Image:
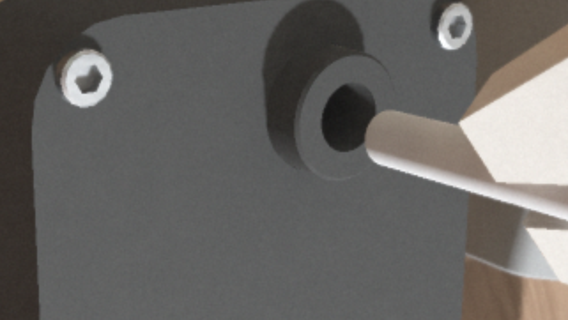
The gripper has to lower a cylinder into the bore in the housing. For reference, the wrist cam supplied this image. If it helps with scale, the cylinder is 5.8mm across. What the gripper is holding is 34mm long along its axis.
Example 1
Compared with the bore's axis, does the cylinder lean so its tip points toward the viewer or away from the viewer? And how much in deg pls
Away, 7°
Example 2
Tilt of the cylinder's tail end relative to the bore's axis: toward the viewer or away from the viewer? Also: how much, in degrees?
Toward, 7°
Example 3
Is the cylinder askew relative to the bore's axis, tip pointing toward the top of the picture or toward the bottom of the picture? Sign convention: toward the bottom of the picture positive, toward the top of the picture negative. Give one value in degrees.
2
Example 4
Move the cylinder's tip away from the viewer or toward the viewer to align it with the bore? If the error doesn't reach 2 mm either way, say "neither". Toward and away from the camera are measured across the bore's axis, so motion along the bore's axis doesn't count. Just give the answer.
Away
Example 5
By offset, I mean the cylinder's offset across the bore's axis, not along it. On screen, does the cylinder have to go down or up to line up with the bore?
Up
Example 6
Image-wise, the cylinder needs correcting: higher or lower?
Higher
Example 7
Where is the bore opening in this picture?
(349, 117)
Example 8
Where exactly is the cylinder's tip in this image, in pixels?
(387, 137)
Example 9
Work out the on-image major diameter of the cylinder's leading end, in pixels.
56 px
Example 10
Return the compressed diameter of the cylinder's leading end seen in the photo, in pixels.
44 px
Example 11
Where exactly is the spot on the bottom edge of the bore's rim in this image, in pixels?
(337, 151)
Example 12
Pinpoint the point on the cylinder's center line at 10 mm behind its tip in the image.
(448, 153)
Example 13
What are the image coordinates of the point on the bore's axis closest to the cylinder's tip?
(407, 136)
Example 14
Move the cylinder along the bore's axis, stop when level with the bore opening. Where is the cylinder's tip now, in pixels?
(330, 118)
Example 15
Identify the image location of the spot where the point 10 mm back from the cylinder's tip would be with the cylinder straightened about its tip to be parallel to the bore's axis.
(456, 160)
